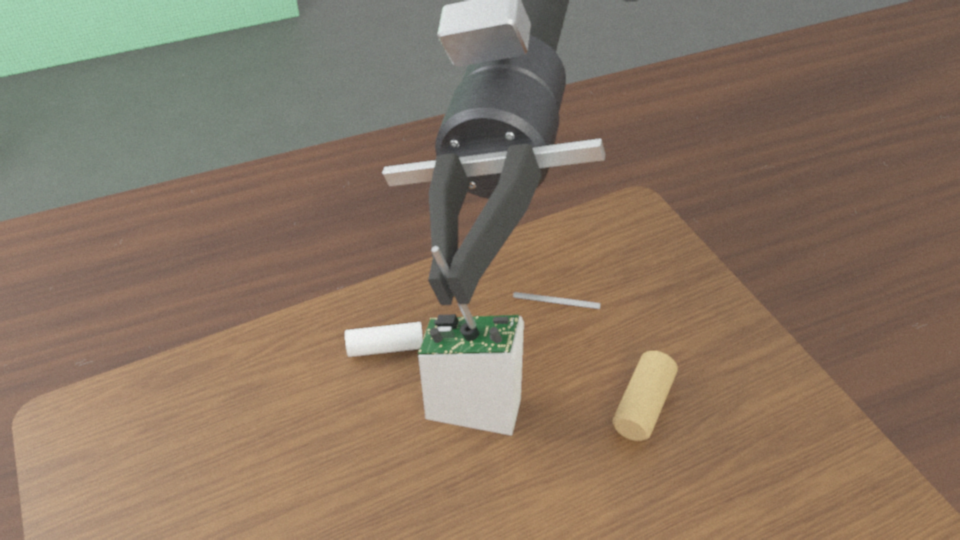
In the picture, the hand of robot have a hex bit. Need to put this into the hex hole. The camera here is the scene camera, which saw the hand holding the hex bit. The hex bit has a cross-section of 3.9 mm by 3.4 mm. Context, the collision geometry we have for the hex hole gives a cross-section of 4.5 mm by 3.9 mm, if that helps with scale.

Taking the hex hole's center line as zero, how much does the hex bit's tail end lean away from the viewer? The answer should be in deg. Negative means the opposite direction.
0.0
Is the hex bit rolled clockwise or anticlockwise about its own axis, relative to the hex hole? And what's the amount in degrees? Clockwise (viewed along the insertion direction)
Can't tell exactly from this view: probably between 18.0° clockwise and 28.0° anticlockwise. I'd look again from closer, or from another side.
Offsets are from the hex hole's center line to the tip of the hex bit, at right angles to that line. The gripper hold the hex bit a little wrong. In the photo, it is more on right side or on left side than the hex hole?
Right side
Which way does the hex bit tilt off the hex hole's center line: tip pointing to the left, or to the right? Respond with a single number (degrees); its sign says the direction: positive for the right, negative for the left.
0.0
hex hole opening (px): [468, 328]
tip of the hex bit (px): [472, 326]
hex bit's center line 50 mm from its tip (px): [440, 260]
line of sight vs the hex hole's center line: 46.0°
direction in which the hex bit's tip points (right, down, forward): [0.31, 0.69, 0.65]
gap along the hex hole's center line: 1.3 mm
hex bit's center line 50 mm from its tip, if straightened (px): [440, 260]
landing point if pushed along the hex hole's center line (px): [473, 327]
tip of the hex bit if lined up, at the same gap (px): [467, 326]
